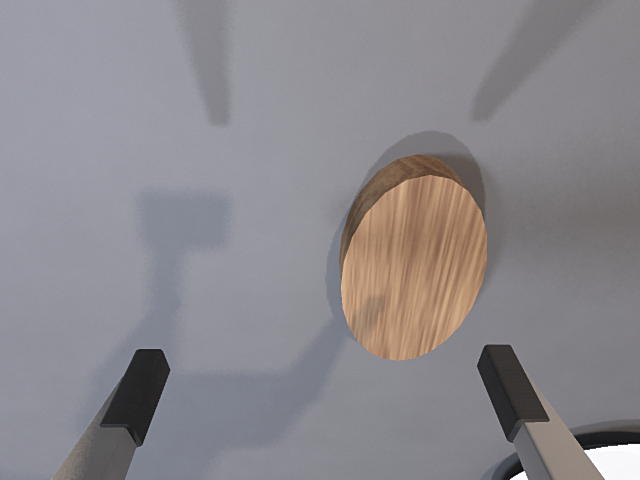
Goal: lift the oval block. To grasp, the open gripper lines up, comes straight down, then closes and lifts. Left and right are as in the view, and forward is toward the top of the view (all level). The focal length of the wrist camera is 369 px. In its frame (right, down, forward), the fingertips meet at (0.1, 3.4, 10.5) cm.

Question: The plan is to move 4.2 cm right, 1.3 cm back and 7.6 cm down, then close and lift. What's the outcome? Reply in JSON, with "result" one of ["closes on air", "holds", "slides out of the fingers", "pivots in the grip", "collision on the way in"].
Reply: {"result": "holds"}

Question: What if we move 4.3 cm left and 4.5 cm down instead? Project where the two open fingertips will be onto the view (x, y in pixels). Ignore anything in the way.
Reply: (94, 261) and (325, 257)

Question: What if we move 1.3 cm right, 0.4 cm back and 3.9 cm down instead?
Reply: (237, 279) and (473, 276)

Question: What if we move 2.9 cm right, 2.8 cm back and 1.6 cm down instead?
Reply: (278, 370) and (523, 367)

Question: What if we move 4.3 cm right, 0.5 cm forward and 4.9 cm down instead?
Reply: (317, 244) and (547, 241)
